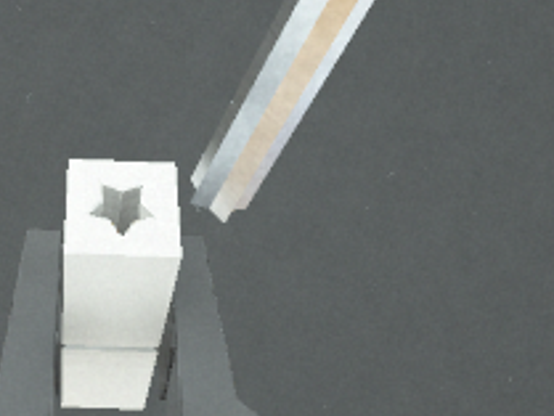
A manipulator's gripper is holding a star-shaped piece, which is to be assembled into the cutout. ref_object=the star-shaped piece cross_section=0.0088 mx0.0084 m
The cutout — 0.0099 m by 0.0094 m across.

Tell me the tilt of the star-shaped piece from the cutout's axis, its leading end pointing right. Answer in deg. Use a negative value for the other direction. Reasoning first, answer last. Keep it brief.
Leading end at [214, 199]
30 mm back along its center line: [318, 16]
If it were straight, that would be at [262, 32]
The difference has a component of 57.5 px right
At about 9.15 px/mm, that's 57.5 / 9.15 = 6.3 mm
Its back end leans asin(6.3 / 30) = 12° that way, so its leading end points left
So: -12
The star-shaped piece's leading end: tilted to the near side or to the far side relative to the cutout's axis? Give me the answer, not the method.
near side
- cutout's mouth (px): [122, 205]
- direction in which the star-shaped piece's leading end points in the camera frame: [-0.29, 0.71, 0.64]
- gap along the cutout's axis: 2.6 mm
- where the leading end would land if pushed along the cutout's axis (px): [211, 209]
